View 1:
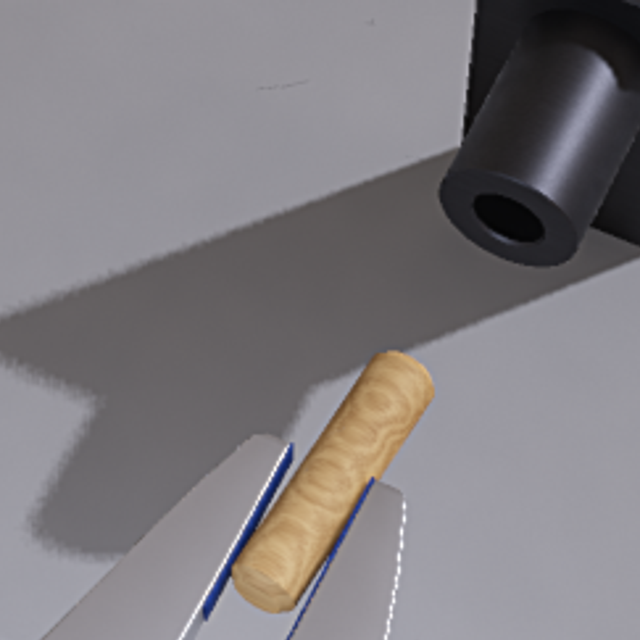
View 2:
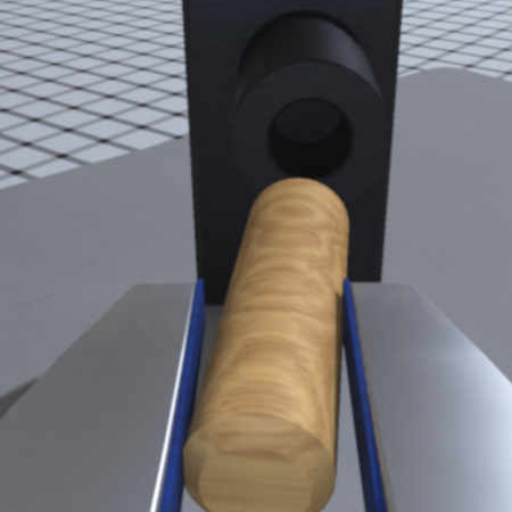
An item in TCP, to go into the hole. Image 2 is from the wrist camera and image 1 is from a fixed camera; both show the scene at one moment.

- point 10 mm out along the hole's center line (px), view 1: (485, 261)
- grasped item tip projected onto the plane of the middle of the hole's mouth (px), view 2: (293, 127)
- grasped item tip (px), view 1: (408, 368)
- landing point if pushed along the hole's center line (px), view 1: (493, 207)
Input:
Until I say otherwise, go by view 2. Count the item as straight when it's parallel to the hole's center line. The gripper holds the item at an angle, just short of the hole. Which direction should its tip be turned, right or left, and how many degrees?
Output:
Left, 6 degrees
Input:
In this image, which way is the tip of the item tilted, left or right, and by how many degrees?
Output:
Right, 6 degrees
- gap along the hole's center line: 38.4 mm
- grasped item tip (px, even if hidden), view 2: (299, 218)
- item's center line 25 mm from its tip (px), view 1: (339, 473)
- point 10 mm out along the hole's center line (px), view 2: (312, 162)
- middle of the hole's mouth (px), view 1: (507, 220)
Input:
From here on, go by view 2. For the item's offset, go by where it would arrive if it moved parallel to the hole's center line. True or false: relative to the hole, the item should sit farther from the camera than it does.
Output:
True
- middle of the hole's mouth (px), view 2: (310, 141)
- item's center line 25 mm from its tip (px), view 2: (284, 313)
